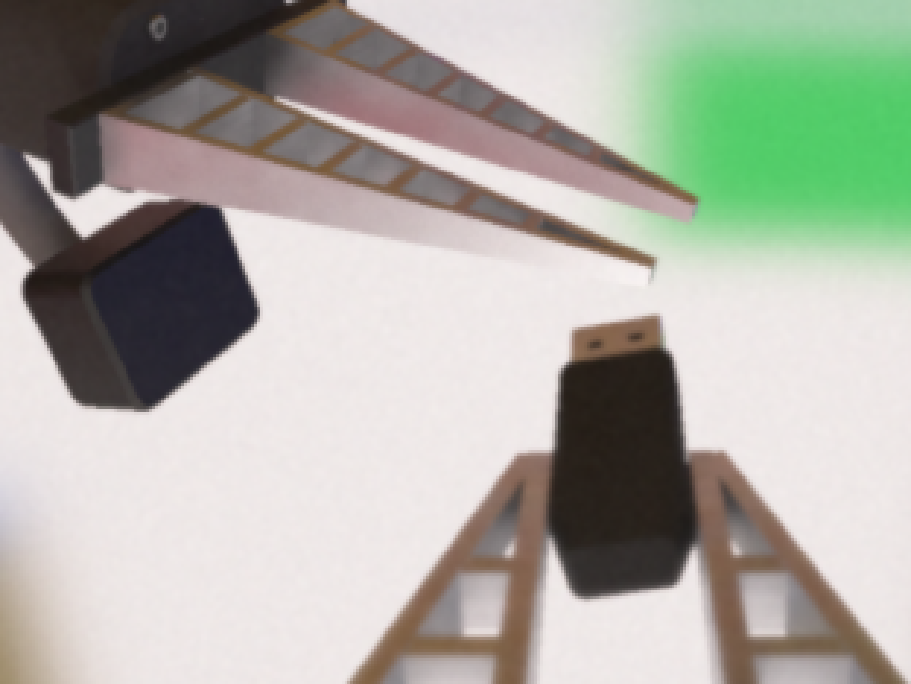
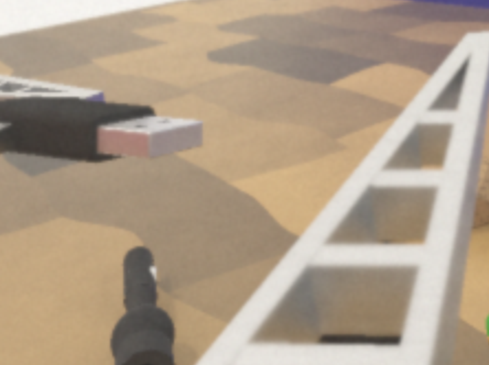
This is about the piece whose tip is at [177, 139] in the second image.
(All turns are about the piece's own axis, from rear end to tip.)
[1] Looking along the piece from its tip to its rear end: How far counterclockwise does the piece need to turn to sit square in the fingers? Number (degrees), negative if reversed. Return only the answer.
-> 11
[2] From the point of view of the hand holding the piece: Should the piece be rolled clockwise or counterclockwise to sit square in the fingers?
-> Clockwise
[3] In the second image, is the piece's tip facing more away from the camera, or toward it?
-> Toward
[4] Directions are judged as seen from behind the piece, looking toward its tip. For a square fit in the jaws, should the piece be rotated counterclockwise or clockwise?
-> Clockwise
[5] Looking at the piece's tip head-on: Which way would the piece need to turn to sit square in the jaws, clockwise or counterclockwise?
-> Counterclockwise
